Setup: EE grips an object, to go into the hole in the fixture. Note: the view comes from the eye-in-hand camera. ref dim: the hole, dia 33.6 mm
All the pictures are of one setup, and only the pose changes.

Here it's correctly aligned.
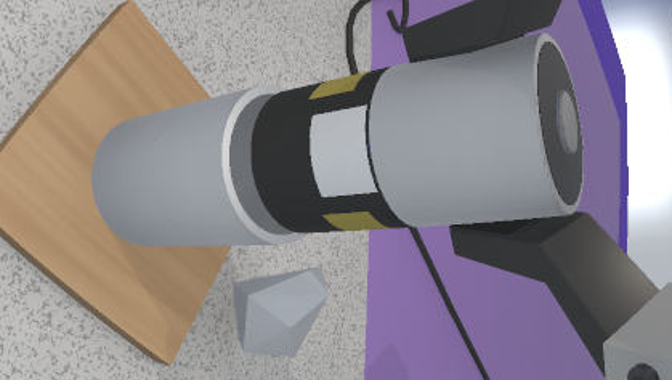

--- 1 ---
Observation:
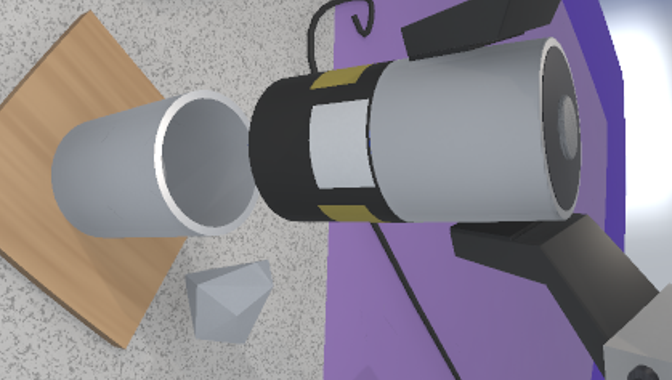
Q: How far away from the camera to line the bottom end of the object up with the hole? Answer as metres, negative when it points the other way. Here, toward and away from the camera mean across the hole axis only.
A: 0.000

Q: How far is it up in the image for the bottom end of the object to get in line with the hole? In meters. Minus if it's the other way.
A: 0.000
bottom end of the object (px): [295, 149]
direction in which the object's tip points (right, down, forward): [-0.80, 0.08, 0.60]

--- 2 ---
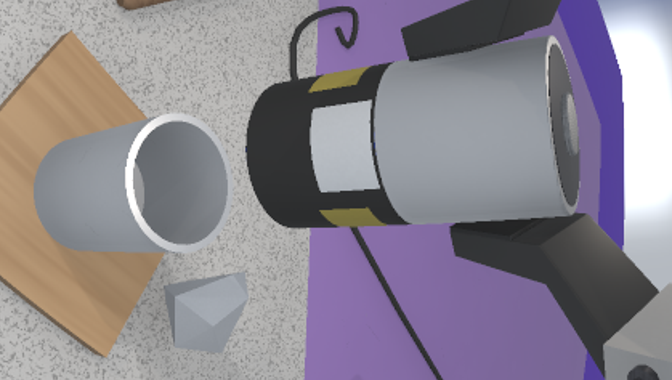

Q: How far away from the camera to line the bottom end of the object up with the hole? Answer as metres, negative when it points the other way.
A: 0.001

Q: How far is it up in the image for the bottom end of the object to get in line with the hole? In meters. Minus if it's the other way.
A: -0.003
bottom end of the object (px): [291, 154]
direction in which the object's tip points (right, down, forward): [-0.83, 0.11, 0.54]

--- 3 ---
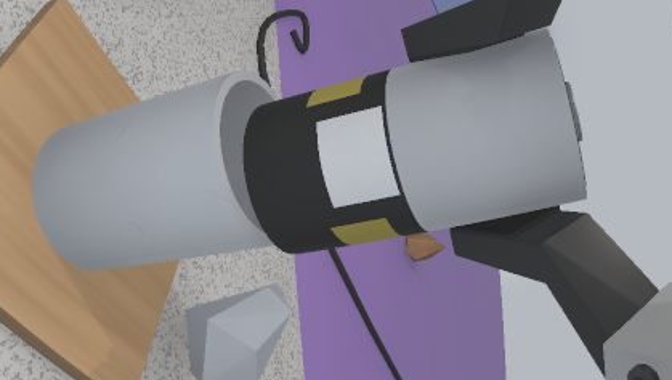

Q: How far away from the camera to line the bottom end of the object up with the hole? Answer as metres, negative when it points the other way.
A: -0.002

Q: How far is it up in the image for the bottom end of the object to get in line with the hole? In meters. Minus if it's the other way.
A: 0.006
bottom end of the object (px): [281, 178]
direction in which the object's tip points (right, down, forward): [-0.90, 0.23, 0.38]

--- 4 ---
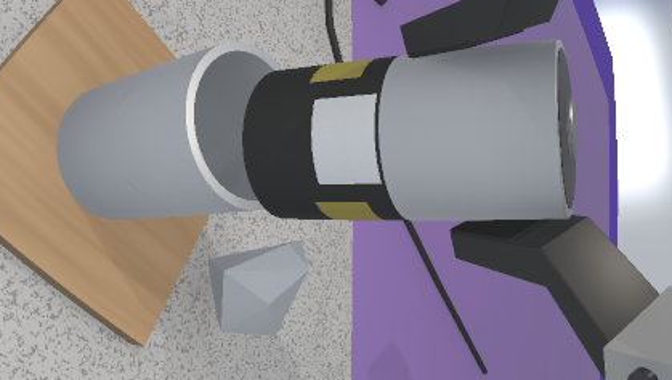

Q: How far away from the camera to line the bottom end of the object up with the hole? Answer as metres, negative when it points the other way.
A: -0.005

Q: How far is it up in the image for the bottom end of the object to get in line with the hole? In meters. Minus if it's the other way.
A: 0.006
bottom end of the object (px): [284, 144]
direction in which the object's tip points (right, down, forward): [-0.87, 0.06, 0.49]
